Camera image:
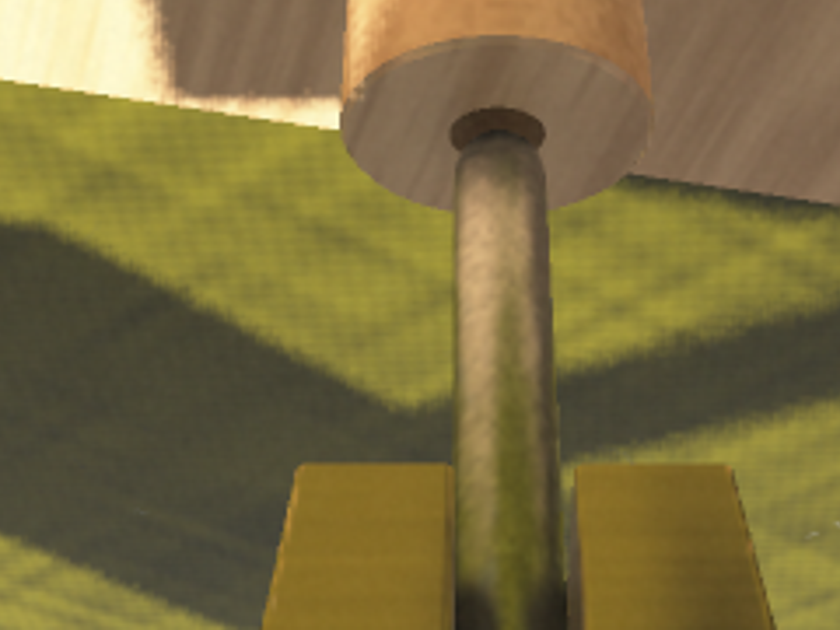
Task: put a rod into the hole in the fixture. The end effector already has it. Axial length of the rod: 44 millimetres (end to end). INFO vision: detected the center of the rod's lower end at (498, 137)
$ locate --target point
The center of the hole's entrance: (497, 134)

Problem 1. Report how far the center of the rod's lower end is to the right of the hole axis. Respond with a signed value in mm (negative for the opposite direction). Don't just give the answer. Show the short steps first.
Tip at (498, 137), hole at (497, 134)
Gap along the axis ≈ 0.2 mm
Pushed straight in, it lands at (498, 134)
Its miss has a component of 1.6 px to the right
Scale that way ≈ 16.38 px/mm
Offset = 1.6 / 16.38 = 0.1 mm
Final answer: 0.1
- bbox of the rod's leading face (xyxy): [478, 125, 519, 148]
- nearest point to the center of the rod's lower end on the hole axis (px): (497, 137)
